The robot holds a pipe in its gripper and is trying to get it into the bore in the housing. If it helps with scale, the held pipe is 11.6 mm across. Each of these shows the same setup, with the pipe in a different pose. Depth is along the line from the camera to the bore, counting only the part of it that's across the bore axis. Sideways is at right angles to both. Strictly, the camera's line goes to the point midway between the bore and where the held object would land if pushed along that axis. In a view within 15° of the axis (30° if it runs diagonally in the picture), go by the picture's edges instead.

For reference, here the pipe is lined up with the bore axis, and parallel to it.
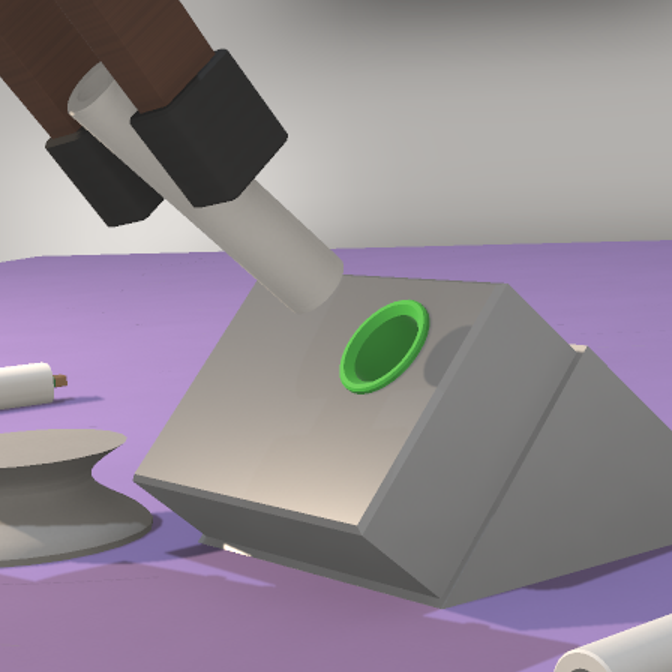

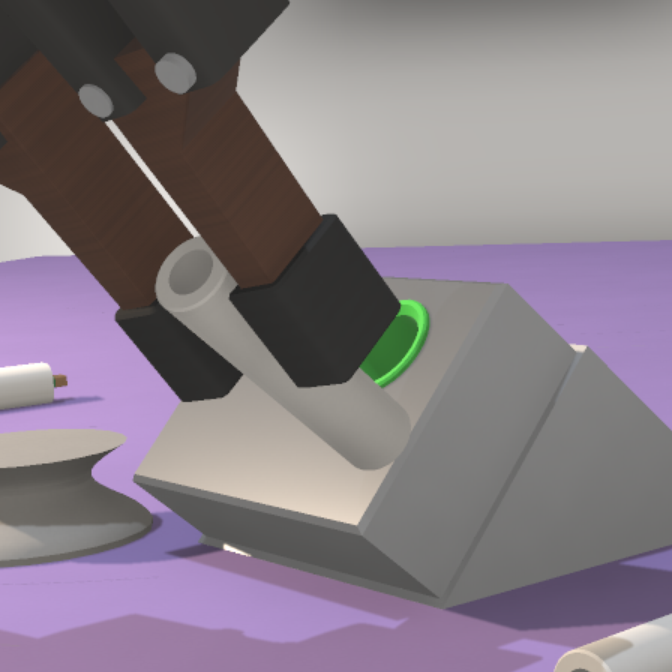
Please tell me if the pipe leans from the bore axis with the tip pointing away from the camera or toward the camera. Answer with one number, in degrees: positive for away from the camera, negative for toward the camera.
+16
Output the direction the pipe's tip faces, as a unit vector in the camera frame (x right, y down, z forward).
[0.44, 0.47, 0.77]
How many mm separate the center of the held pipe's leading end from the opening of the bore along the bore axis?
7.2 mm

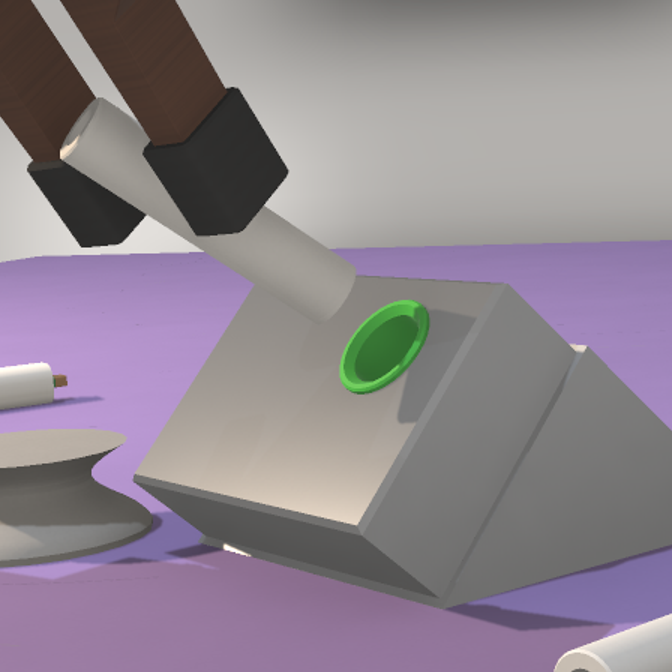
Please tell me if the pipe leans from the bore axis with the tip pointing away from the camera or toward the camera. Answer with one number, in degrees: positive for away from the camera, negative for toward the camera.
-10
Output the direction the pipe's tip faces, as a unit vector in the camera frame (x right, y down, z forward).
[0.76, 0.51, 0.41]
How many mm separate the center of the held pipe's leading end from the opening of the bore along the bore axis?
10.2 mm
